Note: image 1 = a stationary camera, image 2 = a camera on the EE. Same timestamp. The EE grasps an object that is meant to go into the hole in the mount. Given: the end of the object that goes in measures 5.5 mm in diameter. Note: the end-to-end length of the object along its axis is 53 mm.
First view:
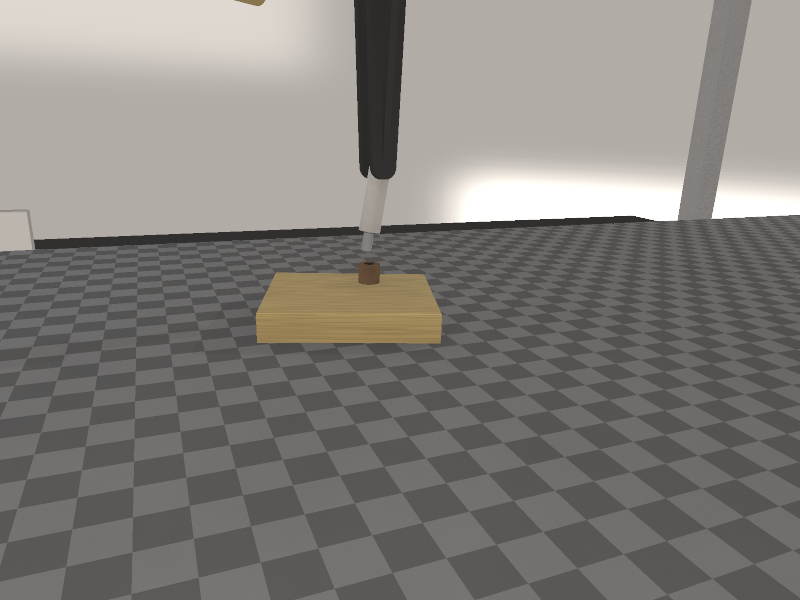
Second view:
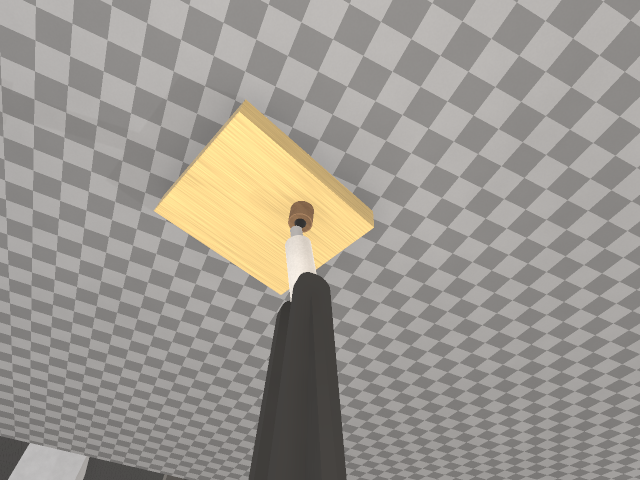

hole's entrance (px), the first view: (369, 263)
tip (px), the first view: (365, 251)
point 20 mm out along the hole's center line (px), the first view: (369, 226)
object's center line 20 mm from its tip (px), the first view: (372, 214)
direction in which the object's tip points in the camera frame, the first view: [-0.18, 0.97, 0.17]
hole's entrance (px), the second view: (300, 223)
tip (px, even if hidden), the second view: (295, 229)
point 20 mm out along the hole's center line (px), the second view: (295, 250)
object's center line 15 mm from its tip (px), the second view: (298, 251)
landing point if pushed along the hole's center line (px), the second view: (297, 220)
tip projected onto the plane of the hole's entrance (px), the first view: (365, 263)

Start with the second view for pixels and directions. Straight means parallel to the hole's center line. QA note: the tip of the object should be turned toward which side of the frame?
Right

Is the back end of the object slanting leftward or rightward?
It slants rightward.

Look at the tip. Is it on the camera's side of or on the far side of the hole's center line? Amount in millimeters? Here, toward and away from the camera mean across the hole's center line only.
1.1 mm to the camera's side

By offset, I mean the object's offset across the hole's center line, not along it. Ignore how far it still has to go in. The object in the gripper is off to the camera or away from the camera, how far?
To the camera, 1.1 mm.

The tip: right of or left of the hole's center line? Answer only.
left

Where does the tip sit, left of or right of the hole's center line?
left
